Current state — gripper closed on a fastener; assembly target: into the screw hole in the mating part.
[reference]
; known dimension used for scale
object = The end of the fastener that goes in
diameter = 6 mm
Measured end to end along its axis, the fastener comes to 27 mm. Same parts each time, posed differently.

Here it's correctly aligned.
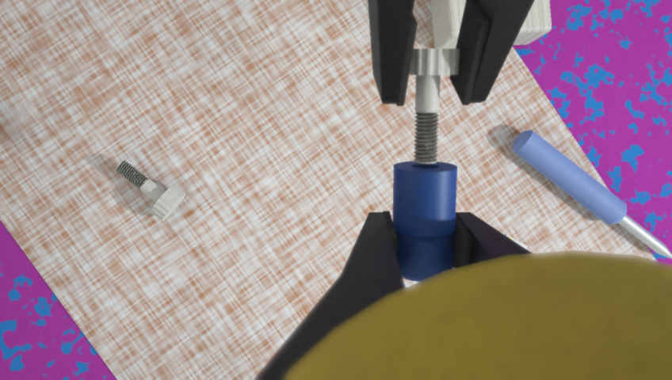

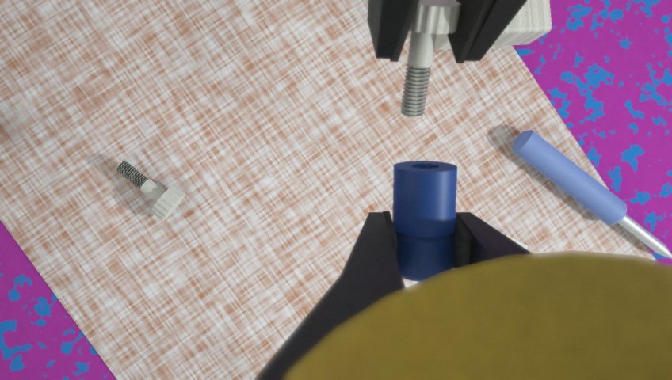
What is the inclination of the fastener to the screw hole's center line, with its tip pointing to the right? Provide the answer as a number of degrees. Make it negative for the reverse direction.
-7
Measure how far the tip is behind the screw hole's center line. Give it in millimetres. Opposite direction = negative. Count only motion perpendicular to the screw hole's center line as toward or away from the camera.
1.3
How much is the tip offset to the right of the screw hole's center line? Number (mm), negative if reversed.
-3.6
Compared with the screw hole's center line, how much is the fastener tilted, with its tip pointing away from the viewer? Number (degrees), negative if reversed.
14
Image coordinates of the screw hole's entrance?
(425, 166)

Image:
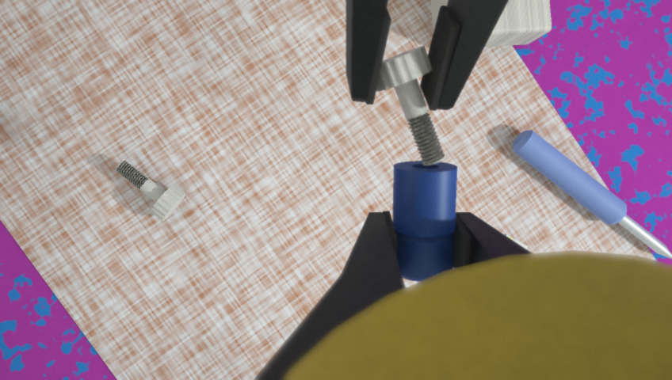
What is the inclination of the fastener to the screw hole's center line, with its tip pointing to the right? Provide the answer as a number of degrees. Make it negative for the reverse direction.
21
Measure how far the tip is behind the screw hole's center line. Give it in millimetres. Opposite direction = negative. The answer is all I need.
0.8
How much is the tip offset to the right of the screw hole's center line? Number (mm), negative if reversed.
2.2
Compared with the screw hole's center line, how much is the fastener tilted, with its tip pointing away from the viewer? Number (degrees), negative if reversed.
4
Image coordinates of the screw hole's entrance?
(425, 166)

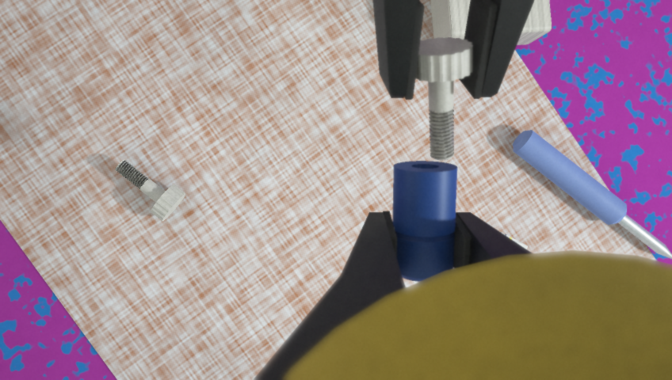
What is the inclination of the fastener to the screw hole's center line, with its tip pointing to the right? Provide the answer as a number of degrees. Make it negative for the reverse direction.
3
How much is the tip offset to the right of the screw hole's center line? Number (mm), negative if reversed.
4.0
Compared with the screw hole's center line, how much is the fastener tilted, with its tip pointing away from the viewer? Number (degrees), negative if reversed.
17
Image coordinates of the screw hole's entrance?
(425, 166)

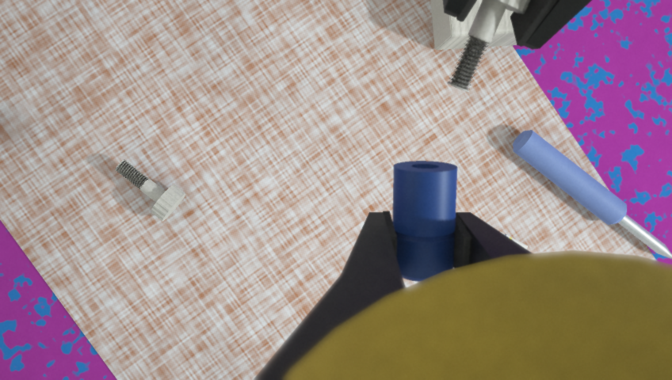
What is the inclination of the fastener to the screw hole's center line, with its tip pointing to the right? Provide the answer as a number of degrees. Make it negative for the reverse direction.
-21
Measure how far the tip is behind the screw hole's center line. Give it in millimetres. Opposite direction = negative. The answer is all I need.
2.7
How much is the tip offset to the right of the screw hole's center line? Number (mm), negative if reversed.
7.2
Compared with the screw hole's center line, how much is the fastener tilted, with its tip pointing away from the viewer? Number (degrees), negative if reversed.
0
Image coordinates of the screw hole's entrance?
(425, 166)

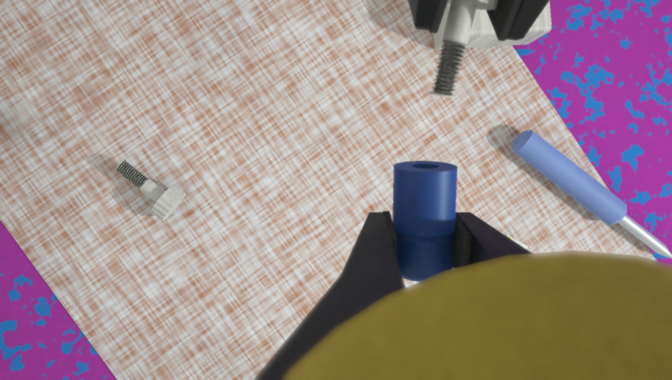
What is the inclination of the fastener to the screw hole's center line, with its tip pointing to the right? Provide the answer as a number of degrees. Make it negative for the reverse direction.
-12
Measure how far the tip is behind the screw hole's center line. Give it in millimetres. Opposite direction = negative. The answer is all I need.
-6.0
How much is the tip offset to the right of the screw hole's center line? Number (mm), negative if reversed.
3.3
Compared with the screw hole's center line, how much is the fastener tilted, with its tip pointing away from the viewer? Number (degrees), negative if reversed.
-4
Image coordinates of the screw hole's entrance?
(425, 166)

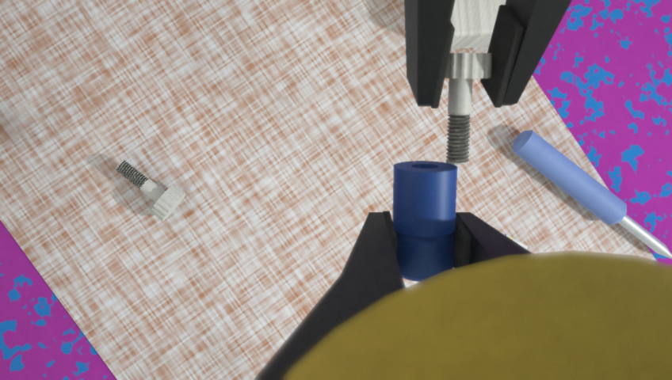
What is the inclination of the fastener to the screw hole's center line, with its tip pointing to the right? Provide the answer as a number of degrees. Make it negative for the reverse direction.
0
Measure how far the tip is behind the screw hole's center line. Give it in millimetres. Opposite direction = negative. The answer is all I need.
5.8
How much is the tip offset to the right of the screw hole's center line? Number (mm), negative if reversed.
7.9
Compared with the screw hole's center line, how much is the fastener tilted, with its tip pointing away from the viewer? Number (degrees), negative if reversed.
0
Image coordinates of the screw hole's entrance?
(425, 166)

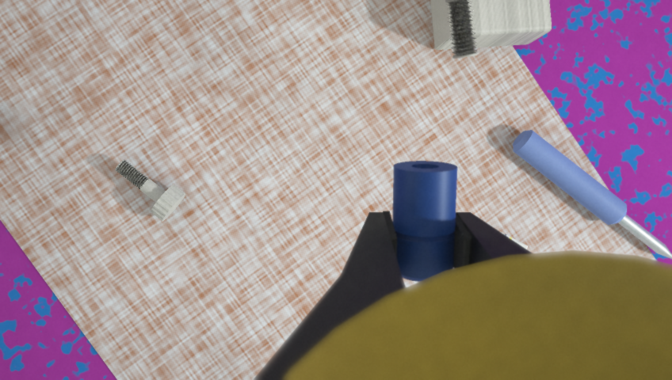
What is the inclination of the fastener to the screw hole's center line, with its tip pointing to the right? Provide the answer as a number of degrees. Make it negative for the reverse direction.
9
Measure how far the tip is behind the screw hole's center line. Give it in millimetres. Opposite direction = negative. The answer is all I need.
-5.6
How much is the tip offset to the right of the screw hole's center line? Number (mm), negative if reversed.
8.4
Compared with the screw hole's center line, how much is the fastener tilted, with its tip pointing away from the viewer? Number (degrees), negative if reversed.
3
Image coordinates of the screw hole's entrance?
(425, 166)
